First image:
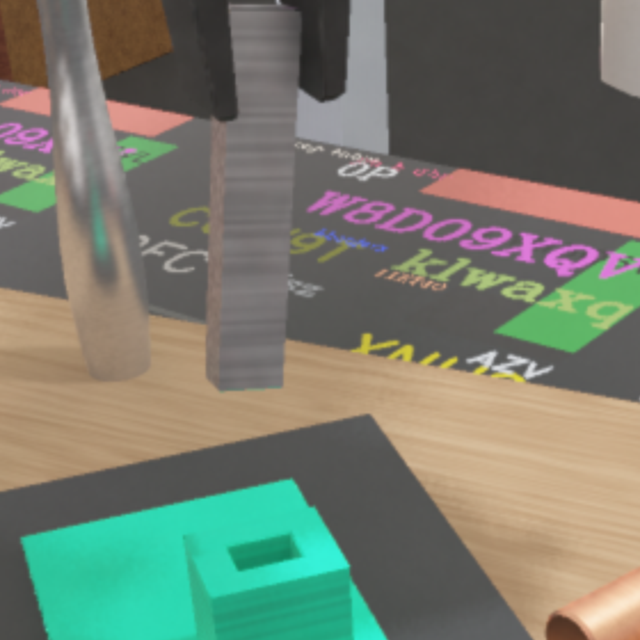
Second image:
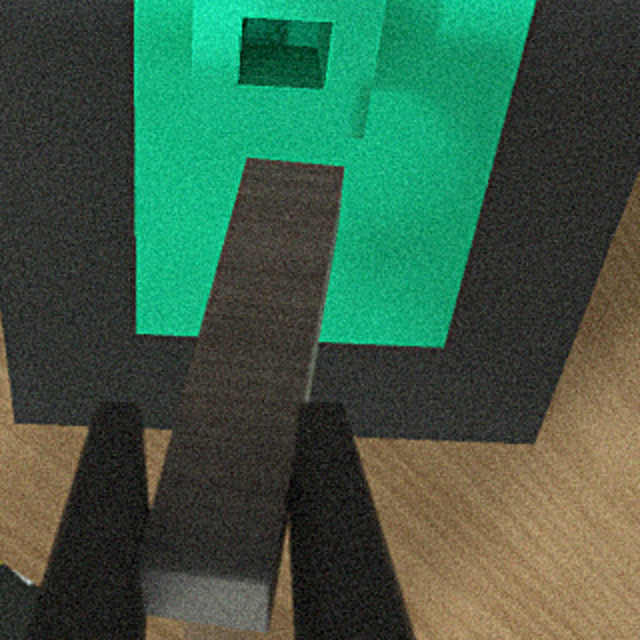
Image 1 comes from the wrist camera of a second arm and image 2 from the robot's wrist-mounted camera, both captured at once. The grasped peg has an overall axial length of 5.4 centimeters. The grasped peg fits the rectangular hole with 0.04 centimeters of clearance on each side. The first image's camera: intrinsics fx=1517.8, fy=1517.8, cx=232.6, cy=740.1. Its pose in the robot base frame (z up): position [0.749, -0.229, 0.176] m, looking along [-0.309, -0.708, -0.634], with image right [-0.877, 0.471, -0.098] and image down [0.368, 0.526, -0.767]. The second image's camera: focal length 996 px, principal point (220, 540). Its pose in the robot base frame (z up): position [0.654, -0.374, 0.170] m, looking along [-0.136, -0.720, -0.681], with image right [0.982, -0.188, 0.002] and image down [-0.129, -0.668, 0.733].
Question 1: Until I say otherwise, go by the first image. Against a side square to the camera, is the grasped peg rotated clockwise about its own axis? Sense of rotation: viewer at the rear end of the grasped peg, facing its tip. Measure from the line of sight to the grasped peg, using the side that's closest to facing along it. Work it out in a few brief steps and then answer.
Across its tip, its midline runs from (211, 385) to (275, 381)
Square to the camera, that would run from (210, 382) to (276, 384)
So it's rolled about 18° counterclockwise
=> no
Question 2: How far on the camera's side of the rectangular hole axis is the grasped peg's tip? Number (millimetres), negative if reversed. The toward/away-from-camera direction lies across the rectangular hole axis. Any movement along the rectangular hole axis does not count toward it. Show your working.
The first image: tip at (243, 383), rectangular hole at (264, 550)
The second image: tip at (294, 191), rectangular hole at (284, 55)
Let g be the gap along the axis, d the offset away from the first image's camera, and s the offset to the right in the first image
s ≈ -0.6 mm
In the first image it looks 26.6 mm out along the axis: 0.84 g + 0.54 d = 26.6
In the second image it looks 13.5 mm out along the axis: 0.37 g + 0.85 d - 0.39 s = 13.5
Solving: g = 30.0 mm, d = 2.5 mm
=> -2.5
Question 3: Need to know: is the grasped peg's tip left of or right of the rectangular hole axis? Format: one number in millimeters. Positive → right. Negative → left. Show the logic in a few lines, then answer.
Tip at (243, 383), rectangular hole at (264, 550)
Gap along the axis ≈ 29.7 mm
Pushed straight in, it lands at (259, 541)
Its miss has a component of 3.5 px left
Scale that way ≈ 5.86 px/mm
Offset = 3.5 / 5.86 = 0.6 mm
=> -0.6
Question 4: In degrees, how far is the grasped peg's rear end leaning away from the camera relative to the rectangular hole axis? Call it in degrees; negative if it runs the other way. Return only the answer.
+10
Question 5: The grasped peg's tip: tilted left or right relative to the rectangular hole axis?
left
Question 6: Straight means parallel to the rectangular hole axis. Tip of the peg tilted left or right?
Left
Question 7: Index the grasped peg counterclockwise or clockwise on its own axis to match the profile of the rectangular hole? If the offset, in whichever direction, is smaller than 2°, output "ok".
clockwise
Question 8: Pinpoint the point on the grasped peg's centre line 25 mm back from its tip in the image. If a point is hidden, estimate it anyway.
(249, 220)
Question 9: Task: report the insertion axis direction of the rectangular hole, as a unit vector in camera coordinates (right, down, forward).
[0.10, 0.77, 0.63]
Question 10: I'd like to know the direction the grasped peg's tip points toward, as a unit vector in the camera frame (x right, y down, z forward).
[-0.03, 0.87, 0.49]
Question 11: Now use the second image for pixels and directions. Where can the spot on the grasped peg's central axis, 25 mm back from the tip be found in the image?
(259, 347)
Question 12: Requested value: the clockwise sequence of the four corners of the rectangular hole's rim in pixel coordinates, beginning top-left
(242, 18), (333, 23), (324, 90), (238, 85)
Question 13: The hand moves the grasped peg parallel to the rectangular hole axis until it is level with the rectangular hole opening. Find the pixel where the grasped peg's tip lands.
(282, 78)
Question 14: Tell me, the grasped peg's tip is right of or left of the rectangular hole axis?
left
